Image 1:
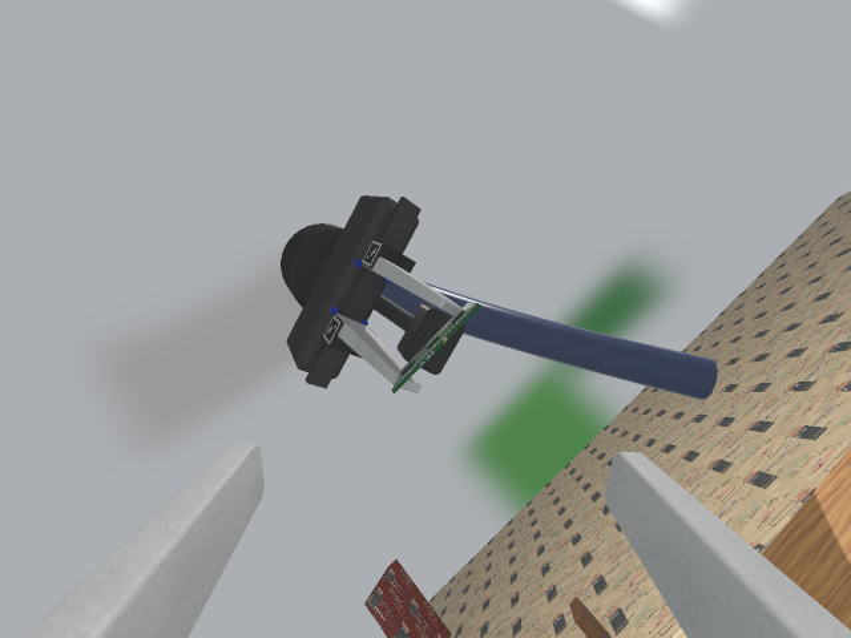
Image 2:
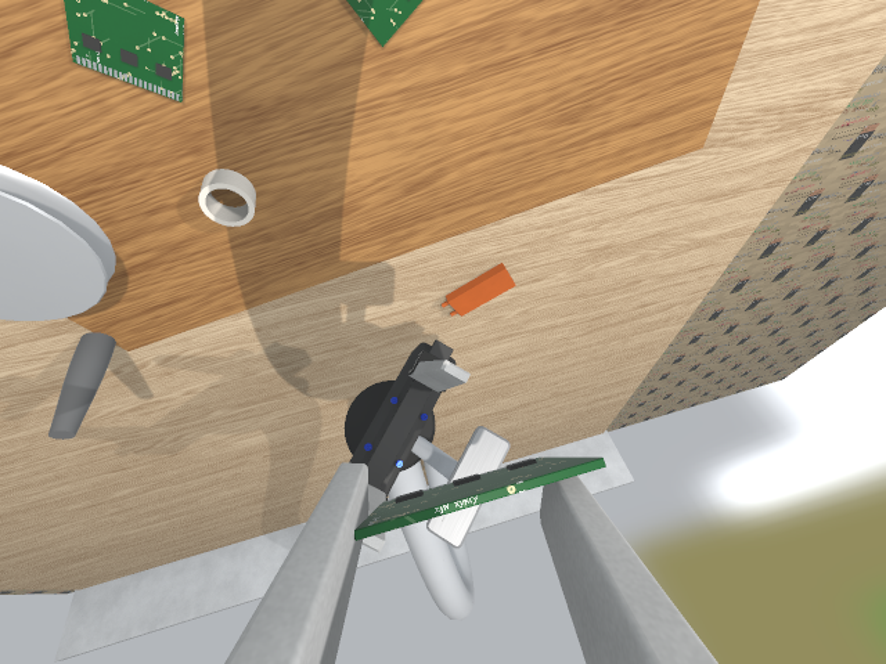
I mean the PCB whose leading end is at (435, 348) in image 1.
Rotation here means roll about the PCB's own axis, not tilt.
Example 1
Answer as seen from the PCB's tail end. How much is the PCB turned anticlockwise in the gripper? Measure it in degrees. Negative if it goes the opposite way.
+16
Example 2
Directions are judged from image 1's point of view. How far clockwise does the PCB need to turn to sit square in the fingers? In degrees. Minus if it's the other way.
-16
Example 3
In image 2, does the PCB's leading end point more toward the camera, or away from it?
Away
